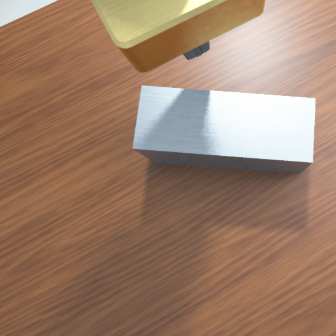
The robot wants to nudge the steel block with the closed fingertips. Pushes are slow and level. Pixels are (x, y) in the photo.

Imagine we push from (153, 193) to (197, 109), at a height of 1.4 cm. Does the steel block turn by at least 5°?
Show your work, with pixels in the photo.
In the photo, it goes mostly up.
The center of mass is at (227, 133). Projected to the push's height, it's at (229, 138).
The push's line passes left of the center of mass.
Pushing up, left of the center of mass, turns it clockwise.
Answer: Yes
